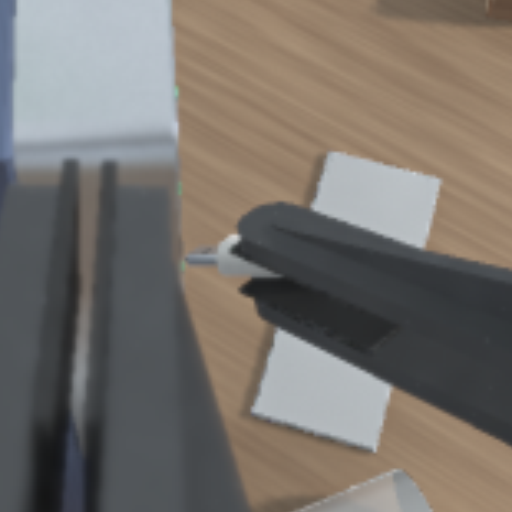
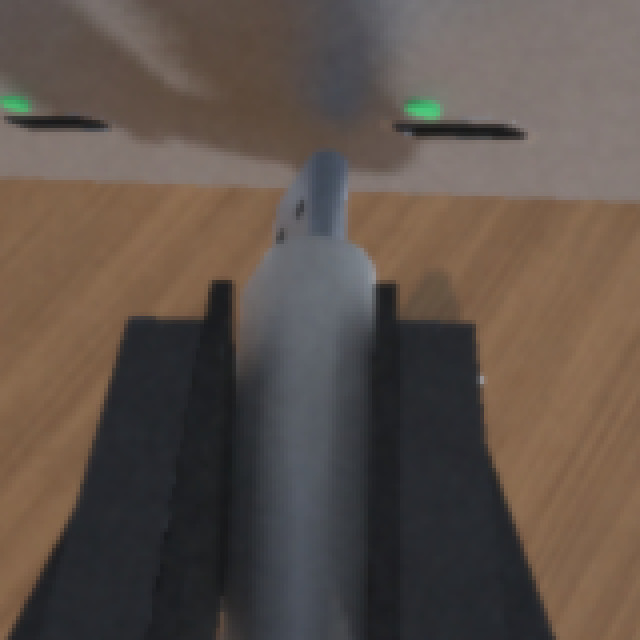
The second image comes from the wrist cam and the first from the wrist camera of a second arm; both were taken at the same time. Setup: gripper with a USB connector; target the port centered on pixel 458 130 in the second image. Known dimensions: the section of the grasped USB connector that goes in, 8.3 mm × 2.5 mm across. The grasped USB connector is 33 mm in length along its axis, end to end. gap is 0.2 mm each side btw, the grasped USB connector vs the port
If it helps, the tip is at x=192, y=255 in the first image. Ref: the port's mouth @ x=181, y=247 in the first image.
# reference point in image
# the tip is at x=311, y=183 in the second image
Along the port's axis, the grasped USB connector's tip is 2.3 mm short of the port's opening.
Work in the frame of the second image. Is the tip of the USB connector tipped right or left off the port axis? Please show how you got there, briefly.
Tip at x=311, y=183
20 mm back along its center line: x=300, y=470
If it were straight, that would be at x=244, y=497
The difference has a component of 51.3 px right
At about 16.99 px/mm, that's 51.3 / 16.99 = 3.0 mm
Its tail end leans asin(3.0 / 20) = 9° that way, so its tip points left
So: Left
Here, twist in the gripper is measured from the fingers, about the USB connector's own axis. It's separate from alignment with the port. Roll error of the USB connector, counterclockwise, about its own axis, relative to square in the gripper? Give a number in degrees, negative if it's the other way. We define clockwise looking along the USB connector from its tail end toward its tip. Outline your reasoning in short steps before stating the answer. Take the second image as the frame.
Across its tip, its midline runs from x=292, y=179 to x=329, y=188
Square in the fingers, that would run from x=291, y=183 to x=331, y=183
So it's rolled about 22° clockwise
So: -22
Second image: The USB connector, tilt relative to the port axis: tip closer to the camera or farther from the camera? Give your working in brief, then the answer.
If it were straight, the USB connector would be seen about 76° from end-on
It's seen about 55° from end-on
Its tail end leans 76 - 55 = 21° closer to the camera, so its tip points farther from the camera
So: Farther
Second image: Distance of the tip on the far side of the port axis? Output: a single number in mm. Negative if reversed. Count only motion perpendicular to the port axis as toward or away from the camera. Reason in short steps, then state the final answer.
The second image: tip at x=311, y=183, port at x=458, y=130
The first image: tip at x=192, y=255, port at x=181, y=247
Let g be the gap along the axis, d the offset away from the second image's camera, and s the offset to the right in the second image
s ≈ -8.1 mm
In the second image it looks 5.1 mm out along the axis: 0.96 g + 0.28 d + 0.01 s = 5.1
In the first image it looks 1.8 mm across the axis (down is positive): -0.5 d - 0.86 s = 1.8
Solving: g = 2.4 mm, d = 10.3 mm
So: 10.3
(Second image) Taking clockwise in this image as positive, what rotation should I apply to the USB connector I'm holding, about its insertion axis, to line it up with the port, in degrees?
+40°
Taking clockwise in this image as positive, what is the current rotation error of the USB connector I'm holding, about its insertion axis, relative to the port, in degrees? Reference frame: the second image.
-40°
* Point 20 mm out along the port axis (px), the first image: x=284, y=243
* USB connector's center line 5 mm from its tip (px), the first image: x=215, y=256
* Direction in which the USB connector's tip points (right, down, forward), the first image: [-0.91, 0.05, 0.42]
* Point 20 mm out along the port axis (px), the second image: x=393, y=468
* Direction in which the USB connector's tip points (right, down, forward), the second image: [0.03, -0.81, 0.58]
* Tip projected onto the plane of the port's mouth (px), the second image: x=318, y=149
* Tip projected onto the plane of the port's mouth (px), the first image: x=181, y=256
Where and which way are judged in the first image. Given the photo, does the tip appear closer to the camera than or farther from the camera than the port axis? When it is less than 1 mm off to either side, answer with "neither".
Farther
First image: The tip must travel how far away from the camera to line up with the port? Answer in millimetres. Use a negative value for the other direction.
-13.0
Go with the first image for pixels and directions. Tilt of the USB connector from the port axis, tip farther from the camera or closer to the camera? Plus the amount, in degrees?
Farther, 22°
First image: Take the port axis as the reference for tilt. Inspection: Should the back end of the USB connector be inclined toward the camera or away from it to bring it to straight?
The back end should be inclined 22° away from the camera.
